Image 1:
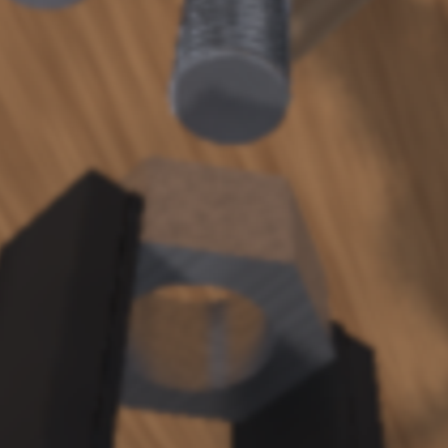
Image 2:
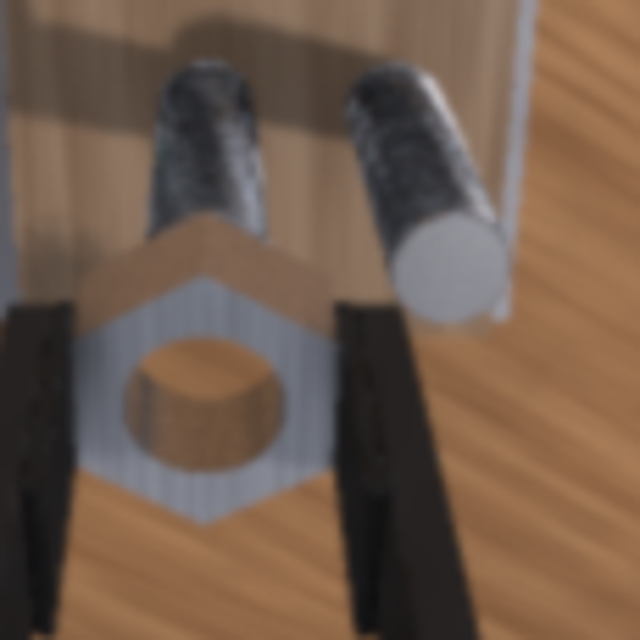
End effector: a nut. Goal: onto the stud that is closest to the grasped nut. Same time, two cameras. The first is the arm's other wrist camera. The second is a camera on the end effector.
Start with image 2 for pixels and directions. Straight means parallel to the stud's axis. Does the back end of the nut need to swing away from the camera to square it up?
No
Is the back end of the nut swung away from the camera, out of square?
Yes
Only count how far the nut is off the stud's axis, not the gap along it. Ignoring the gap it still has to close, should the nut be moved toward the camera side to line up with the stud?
No
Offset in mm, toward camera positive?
4 mm
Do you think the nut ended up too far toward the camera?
Yes
